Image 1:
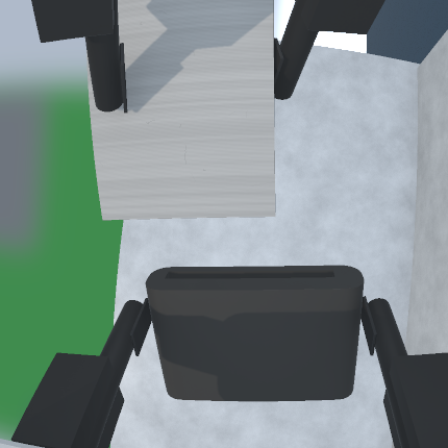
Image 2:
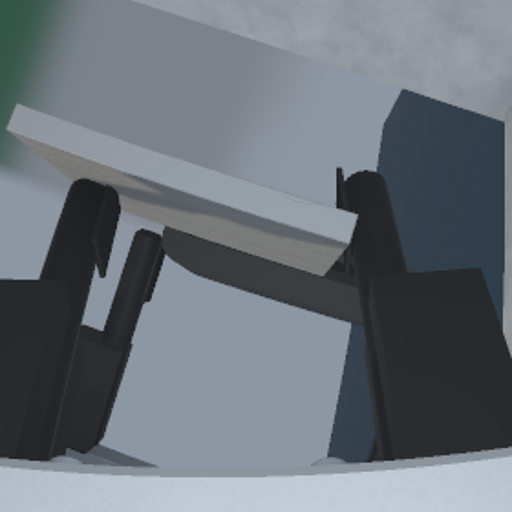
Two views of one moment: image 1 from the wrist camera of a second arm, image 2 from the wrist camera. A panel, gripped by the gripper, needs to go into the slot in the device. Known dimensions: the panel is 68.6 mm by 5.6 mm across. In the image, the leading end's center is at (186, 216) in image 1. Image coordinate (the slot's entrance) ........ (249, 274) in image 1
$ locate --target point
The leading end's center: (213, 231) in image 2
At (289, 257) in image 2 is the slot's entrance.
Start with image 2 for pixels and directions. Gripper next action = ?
Move the panel 22.7 mm right and 4.9 mm down in the image. Then slide it straight in.
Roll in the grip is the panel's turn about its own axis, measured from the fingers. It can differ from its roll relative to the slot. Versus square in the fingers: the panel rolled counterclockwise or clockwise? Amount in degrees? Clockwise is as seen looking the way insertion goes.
20° clockwise
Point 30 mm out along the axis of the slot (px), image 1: (246, 203)
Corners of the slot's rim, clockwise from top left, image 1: (168, 271), (333, 270), (335, 277), (164, 278)
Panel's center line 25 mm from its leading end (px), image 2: (204, 219)
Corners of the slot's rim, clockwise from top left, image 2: (192, 215), (394, 277), (389, 296), (185, 234)
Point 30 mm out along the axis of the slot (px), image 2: (291, 247)
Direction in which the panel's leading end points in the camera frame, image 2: [0.01, 0.35, 0.94]
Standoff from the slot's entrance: 26.3 mm
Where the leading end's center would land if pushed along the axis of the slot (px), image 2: (220, 242)
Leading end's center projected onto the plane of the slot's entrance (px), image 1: (192, 277)
